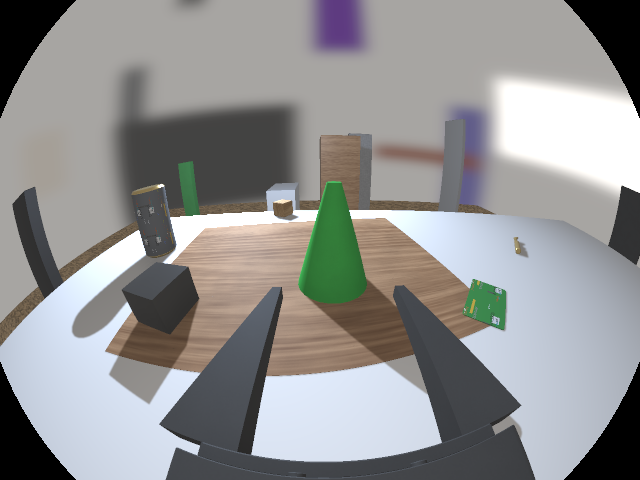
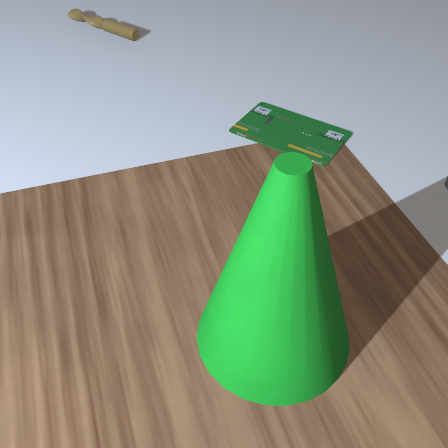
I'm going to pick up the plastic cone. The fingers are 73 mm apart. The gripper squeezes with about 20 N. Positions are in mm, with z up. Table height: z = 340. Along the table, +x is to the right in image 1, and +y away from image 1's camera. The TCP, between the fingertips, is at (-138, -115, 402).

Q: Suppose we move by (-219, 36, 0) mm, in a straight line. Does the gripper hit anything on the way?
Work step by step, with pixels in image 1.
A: Path of the gripper's tip: (339, 292) to (130, 259)
Height above the table: 62 mm to 62 mm
Nothing is in the way.
Answer: No.
